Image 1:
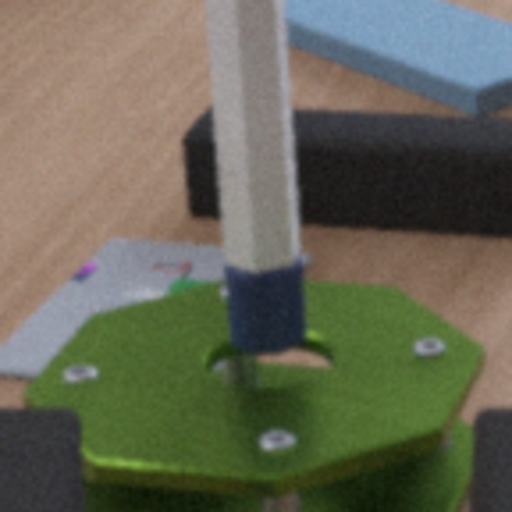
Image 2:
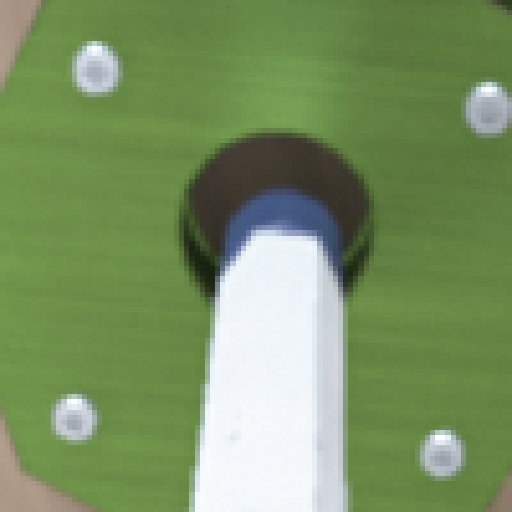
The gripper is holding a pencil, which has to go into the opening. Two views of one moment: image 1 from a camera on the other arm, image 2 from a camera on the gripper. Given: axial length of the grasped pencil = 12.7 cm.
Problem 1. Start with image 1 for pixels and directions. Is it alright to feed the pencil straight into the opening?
Yes. It's lined up and straight, so slide it straight in.
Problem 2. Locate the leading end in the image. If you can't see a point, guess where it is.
(269, 342)
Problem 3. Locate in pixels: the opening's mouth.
(269, 357)
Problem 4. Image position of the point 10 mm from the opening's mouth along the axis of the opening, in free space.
(264, 290)
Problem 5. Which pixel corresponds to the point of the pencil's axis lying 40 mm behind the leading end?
(248, 61)
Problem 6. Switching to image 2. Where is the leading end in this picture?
(283, 247)
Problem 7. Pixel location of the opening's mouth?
(277, 232)
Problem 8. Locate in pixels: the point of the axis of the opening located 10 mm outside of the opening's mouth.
(275, 263)
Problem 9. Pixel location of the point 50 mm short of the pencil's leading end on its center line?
(273, 431)
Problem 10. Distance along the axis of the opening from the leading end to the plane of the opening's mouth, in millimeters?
3 mm
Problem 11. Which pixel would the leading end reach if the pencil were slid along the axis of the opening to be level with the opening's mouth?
(283, 239)
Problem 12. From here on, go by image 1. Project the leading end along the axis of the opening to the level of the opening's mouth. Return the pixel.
(270, 360)
